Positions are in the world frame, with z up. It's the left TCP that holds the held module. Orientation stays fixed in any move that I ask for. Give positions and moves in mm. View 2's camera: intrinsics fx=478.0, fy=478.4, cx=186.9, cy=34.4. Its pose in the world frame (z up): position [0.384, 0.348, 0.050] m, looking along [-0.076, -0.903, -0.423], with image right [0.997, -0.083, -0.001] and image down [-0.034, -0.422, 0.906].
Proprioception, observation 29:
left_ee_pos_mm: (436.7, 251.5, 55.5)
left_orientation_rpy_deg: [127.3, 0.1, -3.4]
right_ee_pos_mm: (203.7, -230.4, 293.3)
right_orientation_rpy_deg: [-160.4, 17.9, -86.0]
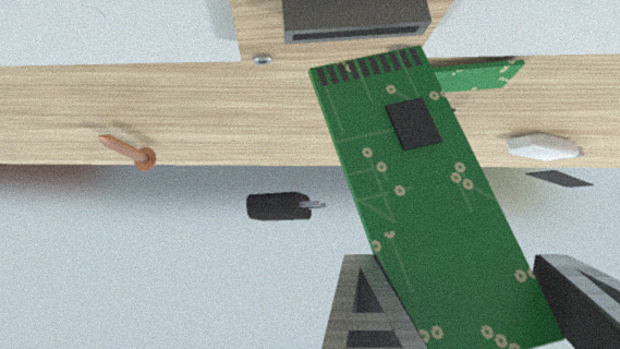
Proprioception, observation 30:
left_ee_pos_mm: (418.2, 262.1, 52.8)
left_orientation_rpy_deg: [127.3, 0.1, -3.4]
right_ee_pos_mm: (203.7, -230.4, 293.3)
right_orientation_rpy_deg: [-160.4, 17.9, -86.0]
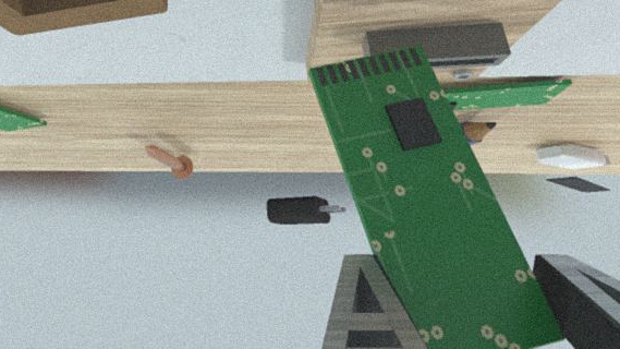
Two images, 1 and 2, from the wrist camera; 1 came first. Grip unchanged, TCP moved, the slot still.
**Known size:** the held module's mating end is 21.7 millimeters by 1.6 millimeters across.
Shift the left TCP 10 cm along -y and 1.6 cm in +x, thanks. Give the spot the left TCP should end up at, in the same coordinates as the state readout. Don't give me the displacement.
(434.2, 162.1, 52.8)
